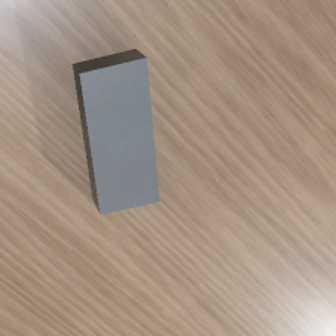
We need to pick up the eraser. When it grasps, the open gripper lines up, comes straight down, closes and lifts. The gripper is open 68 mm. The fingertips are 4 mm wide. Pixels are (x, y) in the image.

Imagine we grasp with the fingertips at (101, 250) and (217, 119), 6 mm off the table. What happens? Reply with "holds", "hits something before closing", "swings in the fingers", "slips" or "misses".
slips
